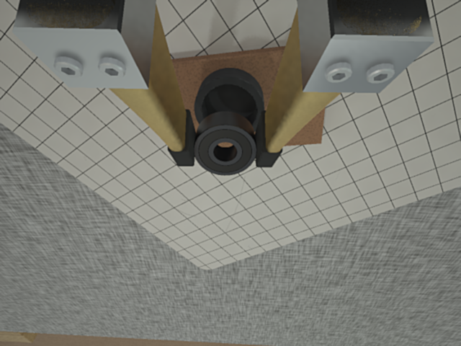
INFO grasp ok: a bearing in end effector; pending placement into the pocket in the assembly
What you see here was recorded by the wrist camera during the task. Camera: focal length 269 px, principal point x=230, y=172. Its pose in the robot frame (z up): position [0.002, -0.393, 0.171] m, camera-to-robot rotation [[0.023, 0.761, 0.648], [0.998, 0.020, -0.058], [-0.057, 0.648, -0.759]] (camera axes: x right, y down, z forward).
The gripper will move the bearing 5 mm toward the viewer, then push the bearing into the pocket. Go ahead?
No. Swing the bearing's back end 4° to the left, pivoting on its leading end. Then make that move, and guide it straight in.
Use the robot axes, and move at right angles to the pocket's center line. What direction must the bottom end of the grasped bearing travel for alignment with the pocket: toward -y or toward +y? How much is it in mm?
1 mm +y
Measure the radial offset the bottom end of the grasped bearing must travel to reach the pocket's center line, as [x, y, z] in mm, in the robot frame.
[-4.7, 0.8, 0.0]
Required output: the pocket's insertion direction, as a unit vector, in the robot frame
[0.00, 0.00, -1.00]
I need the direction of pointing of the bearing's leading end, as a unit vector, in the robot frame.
[0.00, -0.06, -1.00]
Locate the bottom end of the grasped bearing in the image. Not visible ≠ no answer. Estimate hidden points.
x=225, y=138
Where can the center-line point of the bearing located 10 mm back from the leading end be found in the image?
x=225, y=148
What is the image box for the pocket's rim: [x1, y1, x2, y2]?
[201, 84, 256, 135]
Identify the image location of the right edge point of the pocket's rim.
x=256, y=115
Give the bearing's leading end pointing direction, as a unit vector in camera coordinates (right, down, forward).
[-0.01, -0.65, 0.76]
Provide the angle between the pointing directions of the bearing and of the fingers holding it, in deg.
54
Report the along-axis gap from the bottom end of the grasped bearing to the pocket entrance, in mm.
22
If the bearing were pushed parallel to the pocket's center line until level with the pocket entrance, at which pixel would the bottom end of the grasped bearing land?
x=227, y=118
